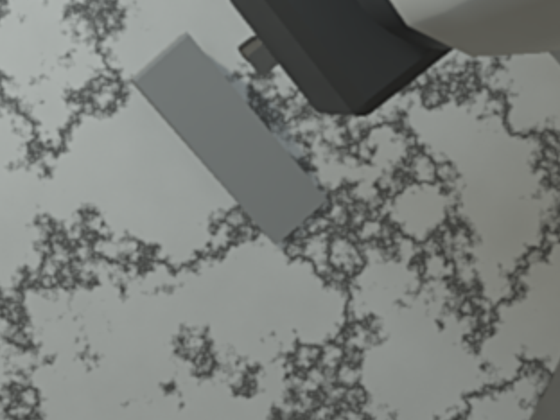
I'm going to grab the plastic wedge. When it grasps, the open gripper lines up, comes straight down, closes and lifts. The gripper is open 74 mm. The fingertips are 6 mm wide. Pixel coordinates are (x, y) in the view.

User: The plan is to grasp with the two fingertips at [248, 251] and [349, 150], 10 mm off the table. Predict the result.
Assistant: The fingers miss it, and close on air.
